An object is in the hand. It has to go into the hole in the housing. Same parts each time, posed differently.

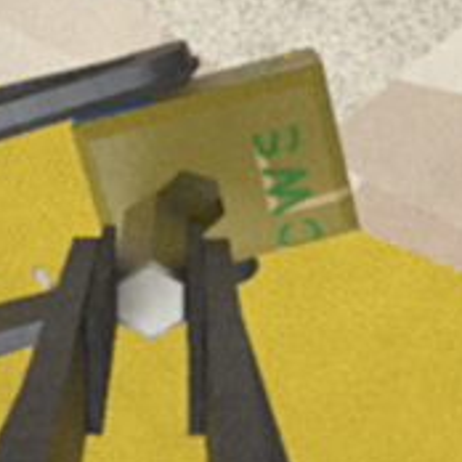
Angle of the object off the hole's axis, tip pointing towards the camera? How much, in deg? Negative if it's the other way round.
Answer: 0

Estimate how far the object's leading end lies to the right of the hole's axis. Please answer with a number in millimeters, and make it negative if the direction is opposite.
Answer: -4.7

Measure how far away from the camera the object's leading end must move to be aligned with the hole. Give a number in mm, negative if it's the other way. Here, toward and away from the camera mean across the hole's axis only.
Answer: -1.8
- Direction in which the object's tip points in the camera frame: [-0.01, -0.34, 0.94]

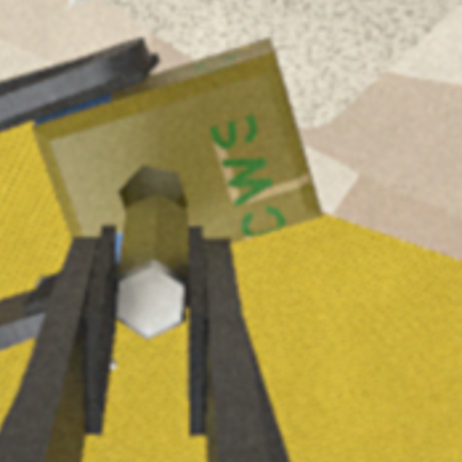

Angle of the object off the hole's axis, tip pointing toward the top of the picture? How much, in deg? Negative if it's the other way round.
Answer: 0

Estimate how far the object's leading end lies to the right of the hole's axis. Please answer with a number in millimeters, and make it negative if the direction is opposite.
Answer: +0.5

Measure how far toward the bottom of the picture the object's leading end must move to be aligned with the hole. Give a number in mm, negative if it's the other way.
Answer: -2.0
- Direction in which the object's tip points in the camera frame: [-0.01, -0.33, 0.94]

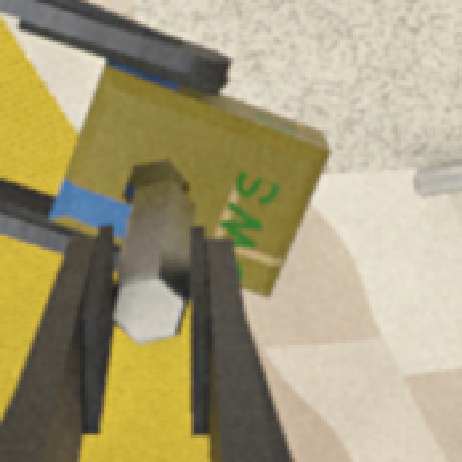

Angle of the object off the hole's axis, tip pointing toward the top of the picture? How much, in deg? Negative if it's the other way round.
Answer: +6

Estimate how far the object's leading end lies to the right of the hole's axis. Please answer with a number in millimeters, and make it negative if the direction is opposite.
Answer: +1.1

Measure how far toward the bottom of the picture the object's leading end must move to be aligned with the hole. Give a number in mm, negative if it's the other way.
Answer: +1.3
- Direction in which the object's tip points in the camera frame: [0.02, -0.43, 0.90]

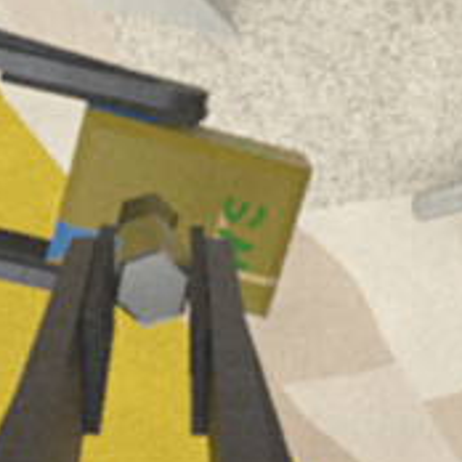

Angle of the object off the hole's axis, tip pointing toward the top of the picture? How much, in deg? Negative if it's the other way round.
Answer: -6

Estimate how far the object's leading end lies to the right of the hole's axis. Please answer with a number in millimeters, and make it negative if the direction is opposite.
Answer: +0.4

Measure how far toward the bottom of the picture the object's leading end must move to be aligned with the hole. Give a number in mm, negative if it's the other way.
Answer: +1.5
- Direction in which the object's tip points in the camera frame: [-0.06, -0.20, 0.98]

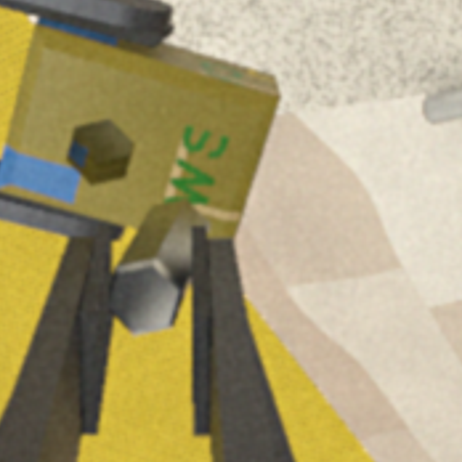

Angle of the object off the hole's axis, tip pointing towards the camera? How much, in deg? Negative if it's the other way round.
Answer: -4

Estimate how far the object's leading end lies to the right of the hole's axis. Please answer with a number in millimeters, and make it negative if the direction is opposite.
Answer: +11.9

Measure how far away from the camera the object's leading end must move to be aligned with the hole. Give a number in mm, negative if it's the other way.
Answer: -6.2
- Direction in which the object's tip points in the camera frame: [0.10, -0.30, 0.95]

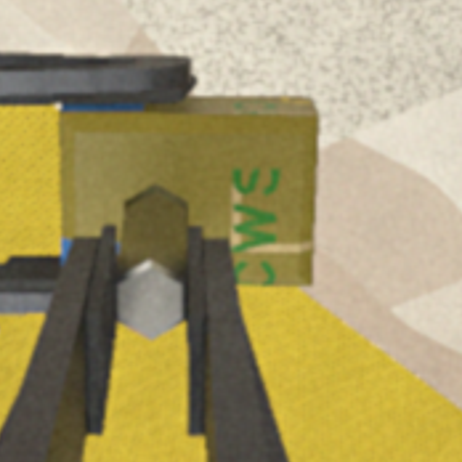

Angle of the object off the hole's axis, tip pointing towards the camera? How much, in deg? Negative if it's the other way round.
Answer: 0

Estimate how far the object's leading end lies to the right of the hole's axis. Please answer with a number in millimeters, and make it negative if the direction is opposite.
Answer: 0.0

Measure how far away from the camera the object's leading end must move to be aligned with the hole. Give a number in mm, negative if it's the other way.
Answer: 0.0
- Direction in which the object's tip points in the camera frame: [-0.01, -0.34, 0.94]
